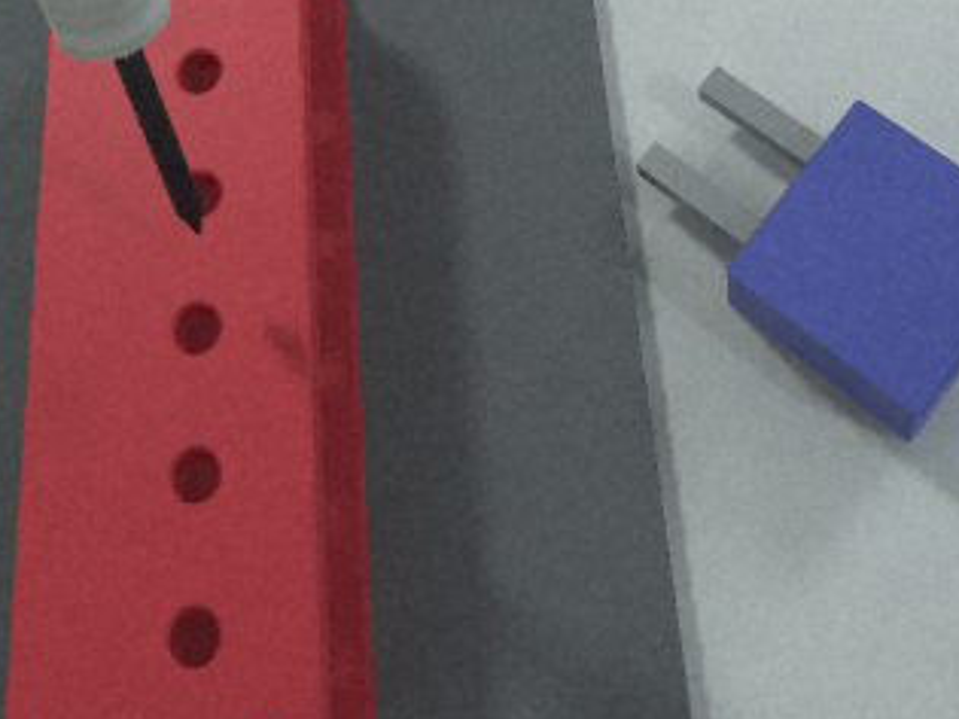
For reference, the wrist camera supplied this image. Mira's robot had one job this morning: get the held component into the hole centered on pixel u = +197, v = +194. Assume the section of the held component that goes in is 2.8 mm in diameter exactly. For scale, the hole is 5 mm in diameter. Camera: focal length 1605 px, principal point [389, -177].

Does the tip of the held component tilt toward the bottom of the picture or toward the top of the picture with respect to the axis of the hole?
Down
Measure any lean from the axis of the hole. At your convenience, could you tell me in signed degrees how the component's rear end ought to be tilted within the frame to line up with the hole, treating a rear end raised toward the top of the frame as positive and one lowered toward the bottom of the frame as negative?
-19°
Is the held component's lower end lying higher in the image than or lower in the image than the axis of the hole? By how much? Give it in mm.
7 mm lower
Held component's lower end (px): [199, 233]
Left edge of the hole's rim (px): [175, 195]
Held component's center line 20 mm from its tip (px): [147, 102]
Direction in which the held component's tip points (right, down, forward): [0.17, 0.77, 0.62]
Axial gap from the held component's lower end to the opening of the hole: 9 mm
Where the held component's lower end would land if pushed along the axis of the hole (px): [223, 258]
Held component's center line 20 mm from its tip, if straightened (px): [135, 165]
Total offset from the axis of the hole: 8 mm
